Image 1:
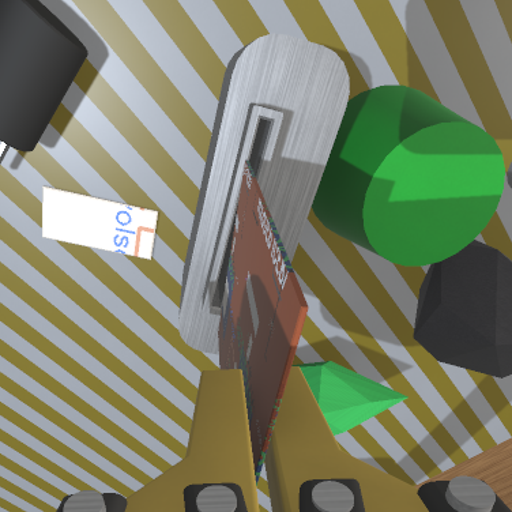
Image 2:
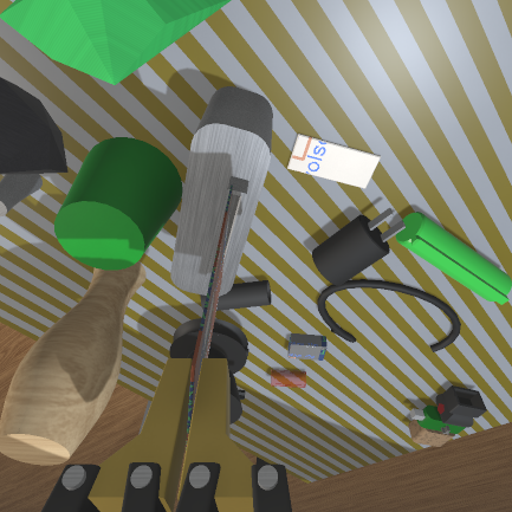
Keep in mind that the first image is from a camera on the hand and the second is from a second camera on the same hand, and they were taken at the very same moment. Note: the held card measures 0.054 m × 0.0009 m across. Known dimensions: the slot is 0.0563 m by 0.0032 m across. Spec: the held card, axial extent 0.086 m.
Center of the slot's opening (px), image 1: [237, 224]
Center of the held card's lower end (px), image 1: [231, 256]
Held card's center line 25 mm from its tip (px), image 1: [236, 291]
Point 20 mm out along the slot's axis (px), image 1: [242, 246]
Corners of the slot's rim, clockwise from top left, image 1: [260, 118], [271, 121], [220, 308], [211, 306]
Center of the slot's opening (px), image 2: [223, 246]
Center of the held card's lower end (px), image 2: [225, 238]
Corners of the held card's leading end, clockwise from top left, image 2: [230, 187], [232, 187], [221, 280], [219, 280]
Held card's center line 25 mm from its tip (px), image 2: [218, 275]
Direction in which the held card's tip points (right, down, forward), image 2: [0.00, -0.60, 0.80]
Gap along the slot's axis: 4.4 mm
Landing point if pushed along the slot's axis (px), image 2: [226, 232]
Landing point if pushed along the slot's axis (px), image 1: [230, 251]

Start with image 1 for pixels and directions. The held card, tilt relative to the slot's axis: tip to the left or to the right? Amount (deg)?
1° right

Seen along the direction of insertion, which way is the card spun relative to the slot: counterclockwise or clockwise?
It's spun counterclockwise.

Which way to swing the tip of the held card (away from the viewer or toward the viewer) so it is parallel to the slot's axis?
Away

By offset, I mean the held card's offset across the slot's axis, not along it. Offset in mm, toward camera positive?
-7.5 mm

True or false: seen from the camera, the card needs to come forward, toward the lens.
True

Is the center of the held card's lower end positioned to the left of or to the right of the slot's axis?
Left

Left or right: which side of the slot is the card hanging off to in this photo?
left

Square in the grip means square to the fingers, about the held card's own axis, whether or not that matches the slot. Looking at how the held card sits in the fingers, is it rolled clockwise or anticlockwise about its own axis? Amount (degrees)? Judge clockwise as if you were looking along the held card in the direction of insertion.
10° clockwise

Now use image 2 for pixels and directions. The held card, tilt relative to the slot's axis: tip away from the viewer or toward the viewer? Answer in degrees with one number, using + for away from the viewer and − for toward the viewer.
+2
